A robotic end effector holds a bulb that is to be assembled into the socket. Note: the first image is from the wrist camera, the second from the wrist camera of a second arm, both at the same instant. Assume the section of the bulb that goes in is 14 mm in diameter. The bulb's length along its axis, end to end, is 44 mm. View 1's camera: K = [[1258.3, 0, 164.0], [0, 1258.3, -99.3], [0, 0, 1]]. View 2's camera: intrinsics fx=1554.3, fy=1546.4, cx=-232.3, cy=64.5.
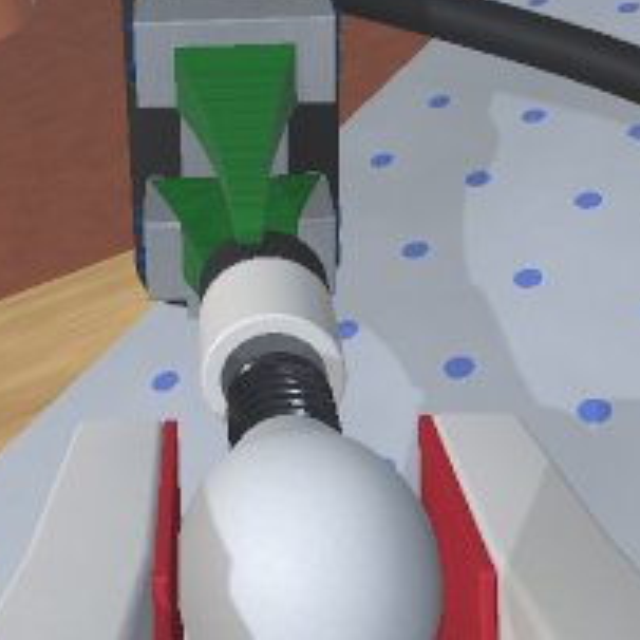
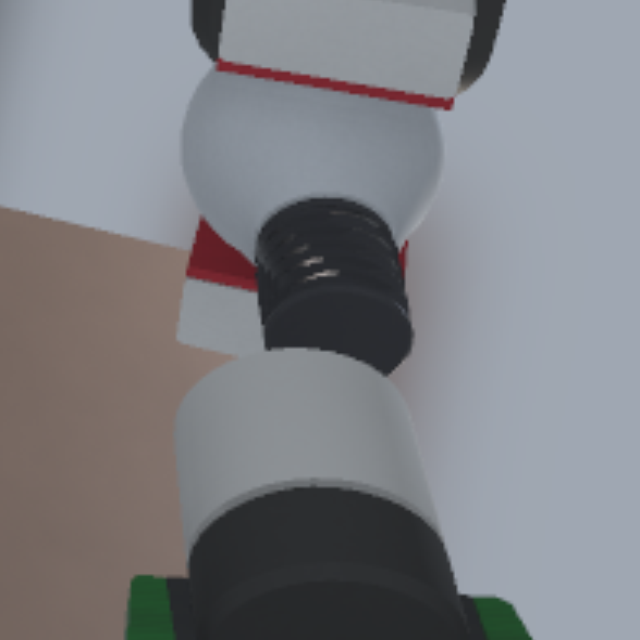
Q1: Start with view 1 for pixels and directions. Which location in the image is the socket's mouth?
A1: [274, 380]
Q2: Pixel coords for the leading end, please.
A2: [278, 397]
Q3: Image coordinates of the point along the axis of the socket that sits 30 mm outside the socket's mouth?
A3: [293, 541]
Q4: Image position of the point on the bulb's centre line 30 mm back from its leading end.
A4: [306, 566]
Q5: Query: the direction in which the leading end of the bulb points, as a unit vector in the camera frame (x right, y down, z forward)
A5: [-0.01, -0.20, 0.98]
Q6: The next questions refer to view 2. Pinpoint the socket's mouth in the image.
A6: [289, 428]
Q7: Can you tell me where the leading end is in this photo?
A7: [338, 341]
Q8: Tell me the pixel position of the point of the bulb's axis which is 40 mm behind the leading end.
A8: [302, 100]
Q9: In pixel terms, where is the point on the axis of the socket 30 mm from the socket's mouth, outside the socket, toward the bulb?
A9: [251, 218]
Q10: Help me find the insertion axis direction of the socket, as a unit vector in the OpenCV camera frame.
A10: [-0.14, 0.55, -0.83]
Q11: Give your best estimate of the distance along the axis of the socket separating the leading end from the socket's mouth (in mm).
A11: 12.0 mm
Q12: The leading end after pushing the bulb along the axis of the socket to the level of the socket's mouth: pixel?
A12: [359, 435]
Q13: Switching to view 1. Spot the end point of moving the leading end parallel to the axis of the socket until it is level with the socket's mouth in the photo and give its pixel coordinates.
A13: [272, 342]
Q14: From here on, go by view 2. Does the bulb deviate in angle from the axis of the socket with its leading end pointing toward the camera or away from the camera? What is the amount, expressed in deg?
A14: away, 0.3°
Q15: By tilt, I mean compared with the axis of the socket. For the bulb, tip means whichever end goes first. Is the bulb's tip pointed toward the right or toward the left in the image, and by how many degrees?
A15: Toward the left, 3.1°
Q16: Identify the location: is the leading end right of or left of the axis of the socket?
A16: right
